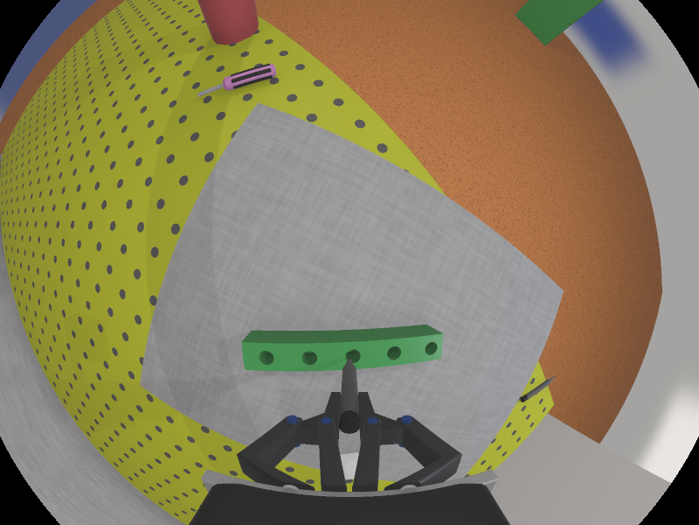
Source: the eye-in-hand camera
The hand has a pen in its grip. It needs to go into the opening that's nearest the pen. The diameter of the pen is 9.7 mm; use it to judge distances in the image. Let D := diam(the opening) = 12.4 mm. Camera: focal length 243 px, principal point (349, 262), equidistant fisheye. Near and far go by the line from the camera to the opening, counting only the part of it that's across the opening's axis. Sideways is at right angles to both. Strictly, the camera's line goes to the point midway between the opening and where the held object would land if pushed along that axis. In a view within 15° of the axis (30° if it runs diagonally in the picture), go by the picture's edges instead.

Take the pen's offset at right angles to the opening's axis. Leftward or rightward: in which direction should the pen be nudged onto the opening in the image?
Rightward
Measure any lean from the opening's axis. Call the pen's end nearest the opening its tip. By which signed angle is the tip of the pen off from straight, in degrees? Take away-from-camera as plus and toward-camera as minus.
+3°
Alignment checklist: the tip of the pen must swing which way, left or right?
left
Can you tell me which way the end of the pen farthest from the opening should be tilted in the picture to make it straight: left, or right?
Right
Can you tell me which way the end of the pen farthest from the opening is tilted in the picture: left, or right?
Left
